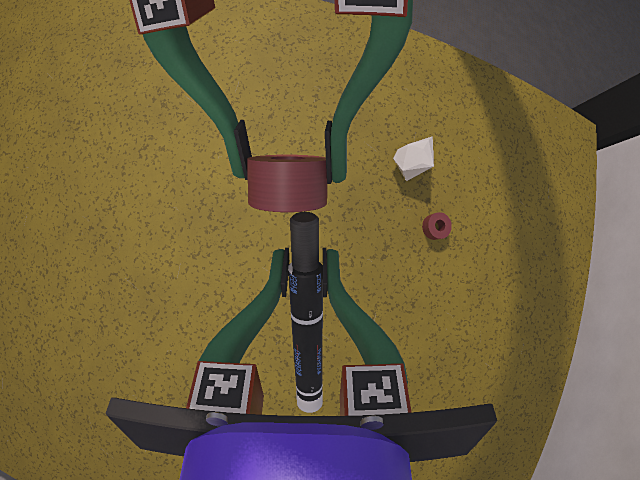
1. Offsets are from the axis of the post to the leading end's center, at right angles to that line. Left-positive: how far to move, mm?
-5.9 mm

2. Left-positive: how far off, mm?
5.9 mm

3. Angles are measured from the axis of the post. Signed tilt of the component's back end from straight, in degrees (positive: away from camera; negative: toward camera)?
+11.2°

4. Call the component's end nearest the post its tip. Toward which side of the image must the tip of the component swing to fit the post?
Right

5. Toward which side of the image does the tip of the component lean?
Left

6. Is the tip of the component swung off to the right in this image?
No.
